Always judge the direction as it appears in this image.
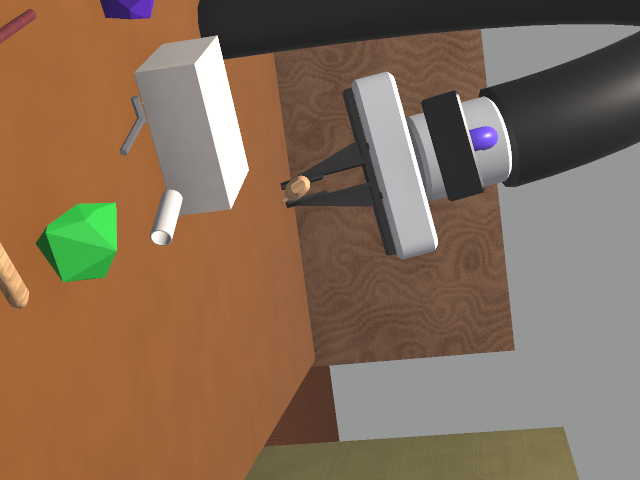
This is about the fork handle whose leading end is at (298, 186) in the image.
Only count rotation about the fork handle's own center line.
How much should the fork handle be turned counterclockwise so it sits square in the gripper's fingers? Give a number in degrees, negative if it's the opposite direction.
-18
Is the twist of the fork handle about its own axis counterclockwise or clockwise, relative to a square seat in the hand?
Counterclockwise
